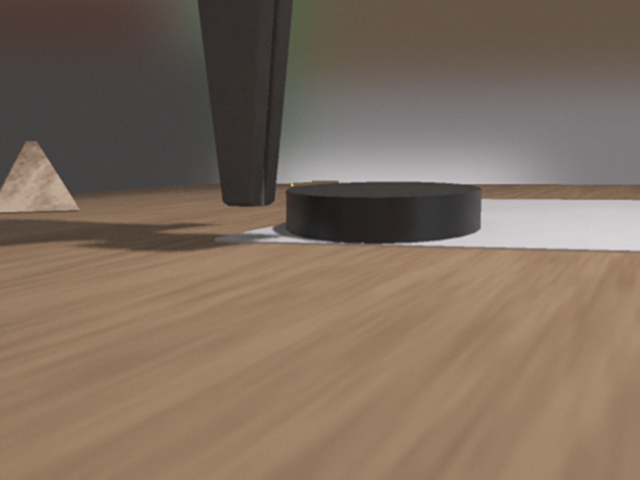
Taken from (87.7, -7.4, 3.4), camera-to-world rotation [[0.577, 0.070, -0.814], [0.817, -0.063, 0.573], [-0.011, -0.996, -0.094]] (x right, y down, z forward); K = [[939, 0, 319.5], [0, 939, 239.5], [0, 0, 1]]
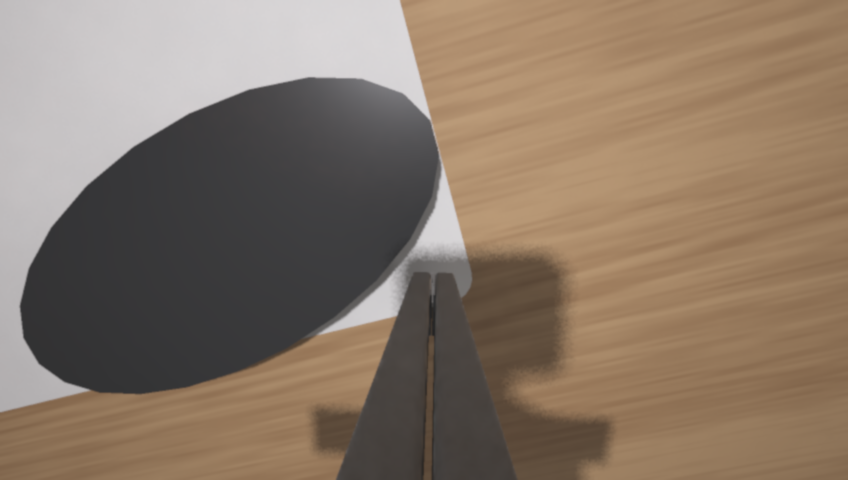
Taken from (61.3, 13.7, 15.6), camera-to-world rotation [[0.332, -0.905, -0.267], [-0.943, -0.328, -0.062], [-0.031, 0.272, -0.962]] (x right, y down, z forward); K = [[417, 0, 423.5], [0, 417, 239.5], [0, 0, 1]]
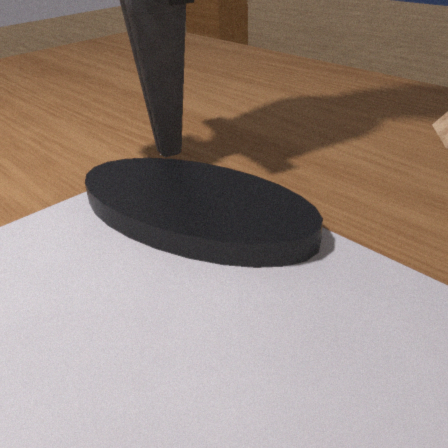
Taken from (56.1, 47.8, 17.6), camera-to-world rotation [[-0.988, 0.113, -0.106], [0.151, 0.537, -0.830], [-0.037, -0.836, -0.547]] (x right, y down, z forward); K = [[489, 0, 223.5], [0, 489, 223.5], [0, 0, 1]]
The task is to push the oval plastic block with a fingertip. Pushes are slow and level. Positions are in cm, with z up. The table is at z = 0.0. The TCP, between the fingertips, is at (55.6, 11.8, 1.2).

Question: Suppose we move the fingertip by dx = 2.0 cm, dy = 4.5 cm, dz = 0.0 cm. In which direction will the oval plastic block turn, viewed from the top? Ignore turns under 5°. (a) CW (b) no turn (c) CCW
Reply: c
